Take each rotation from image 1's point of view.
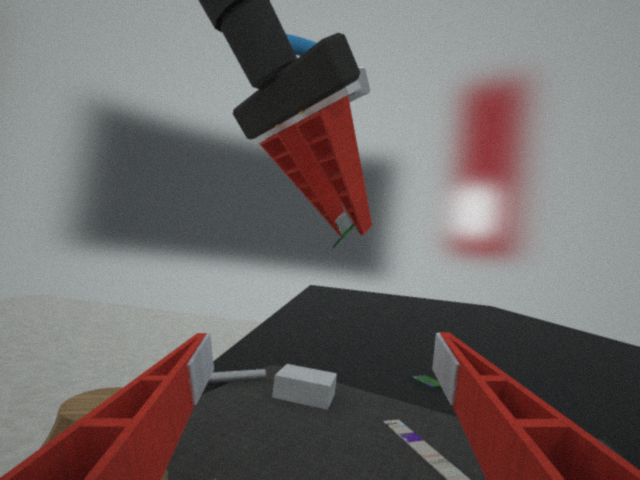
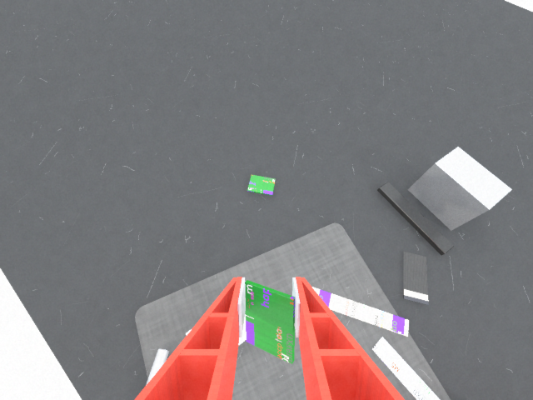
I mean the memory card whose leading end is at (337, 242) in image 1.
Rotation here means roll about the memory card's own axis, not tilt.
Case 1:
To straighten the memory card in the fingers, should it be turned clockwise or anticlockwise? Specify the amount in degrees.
31 degrees clockwise

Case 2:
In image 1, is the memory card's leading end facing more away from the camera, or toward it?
toward
